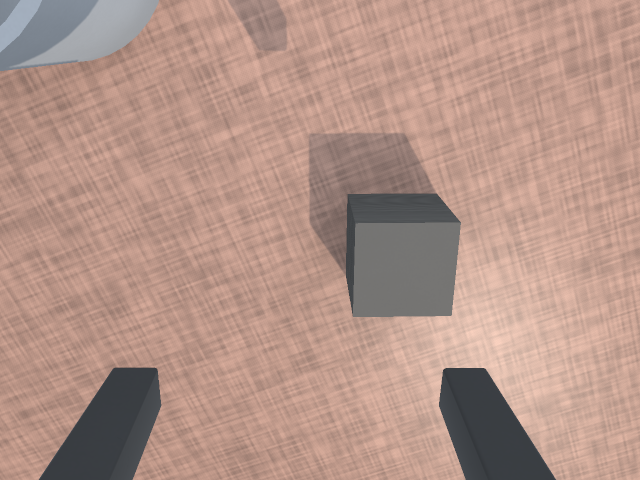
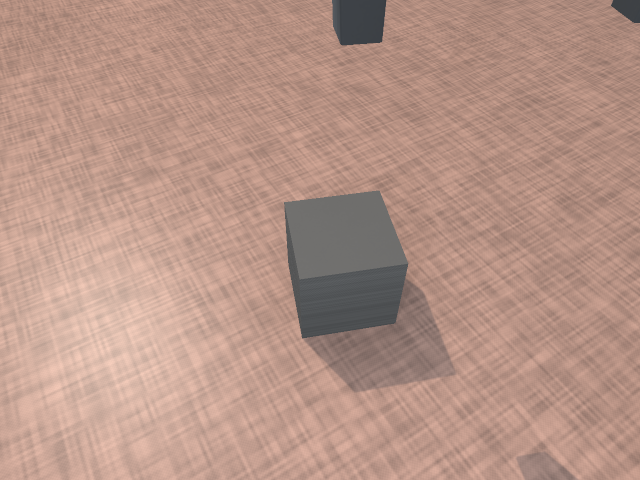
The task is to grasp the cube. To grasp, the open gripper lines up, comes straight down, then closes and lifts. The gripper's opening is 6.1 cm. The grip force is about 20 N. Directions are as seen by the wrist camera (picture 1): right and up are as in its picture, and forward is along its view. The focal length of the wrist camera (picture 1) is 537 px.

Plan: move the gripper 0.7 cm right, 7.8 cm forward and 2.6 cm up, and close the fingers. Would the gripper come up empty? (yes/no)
yes
